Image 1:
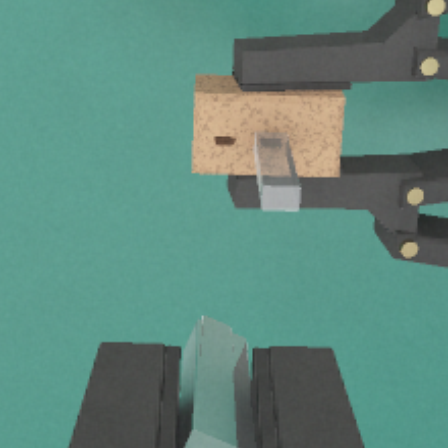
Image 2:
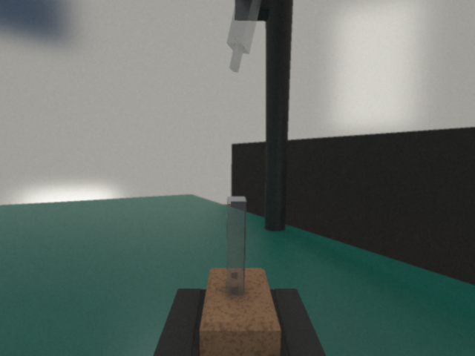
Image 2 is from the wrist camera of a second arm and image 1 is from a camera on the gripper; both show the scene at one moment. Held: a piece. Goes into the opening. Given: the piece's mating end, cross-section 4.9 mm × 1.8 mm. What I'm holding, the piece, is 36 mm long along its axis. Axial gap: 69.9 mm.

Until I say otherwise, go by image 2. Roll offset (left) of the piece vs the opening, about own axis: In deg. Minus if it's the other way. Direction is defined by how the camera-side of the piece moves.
+21.5
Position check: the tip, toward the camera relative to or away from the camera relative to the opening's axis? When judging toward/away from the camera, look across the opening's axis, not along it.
Away
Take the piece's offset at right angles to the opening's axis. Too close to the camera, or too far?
Too far.
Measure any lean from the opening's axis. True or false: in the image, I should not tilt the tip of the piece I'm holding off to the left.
True
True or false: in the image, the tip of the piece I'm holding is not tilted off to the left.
False
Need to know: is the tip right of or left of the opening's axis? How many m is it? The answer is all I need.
0.0013 m left
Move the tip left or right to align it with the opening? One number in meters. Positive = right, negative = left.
+0.0013
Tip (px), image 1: (214,325)
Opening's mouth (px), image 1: (225,141)
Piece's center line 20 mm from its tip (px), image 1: (215,390)
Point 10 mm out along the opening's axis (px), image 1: (225,158)
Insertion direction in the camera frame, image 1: [-0.02, -0.25, 0.97]
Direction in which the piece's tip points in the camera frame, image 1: [-0.02, -0.03, 1.00]
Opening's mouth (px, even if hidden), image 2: (234,275)
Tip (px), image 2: (233,69)
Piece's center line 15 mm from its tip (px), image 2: (243,23)
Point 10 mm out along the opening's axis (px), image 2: (234,247)
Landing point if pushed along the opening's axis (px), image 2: (230,271)
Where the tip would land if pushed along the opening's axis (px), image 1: (213,145)
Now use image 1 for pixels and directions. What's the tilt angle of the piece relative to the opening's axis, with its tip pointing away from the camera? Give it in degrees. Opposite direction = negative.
+12.2
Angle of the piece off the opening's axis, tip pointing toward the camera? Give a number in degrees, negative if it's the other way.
-12.2
